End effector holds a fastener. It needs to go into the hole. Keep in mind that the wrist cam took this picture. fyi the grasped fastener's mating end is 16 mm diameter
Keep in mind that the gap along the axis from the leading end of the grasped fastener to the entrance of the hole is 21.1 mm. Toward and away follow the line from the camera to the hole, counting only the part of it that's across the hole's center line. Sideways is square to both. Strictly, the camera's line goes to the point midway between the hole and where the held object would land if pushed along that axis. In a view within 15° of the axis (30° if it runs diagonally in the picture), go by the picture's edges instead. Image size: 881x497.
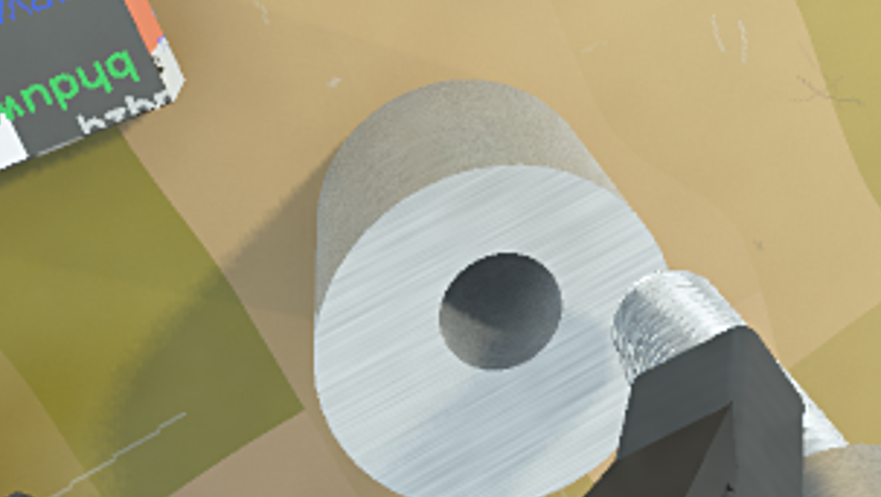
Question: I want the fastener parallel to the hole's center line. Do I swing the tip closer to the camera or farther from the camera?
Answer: Closer

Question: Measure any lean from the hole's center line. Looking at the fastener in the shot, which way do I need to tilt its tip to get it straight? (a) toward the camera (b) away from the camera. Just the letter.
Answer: a

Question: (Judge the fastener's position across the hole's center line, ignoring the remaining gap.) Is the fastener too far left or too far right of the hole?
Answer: right

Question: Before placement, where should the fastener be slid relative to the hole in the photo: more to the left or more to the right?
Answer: It should be slid more to the left.
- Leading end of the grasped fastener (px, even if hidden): (668, 325)
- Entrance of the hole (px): (501, 311)
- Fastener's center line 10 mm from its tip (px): (681, 346)
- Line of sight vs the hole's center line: 21.7 degrees
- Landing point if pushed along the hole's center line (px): (634, 274)
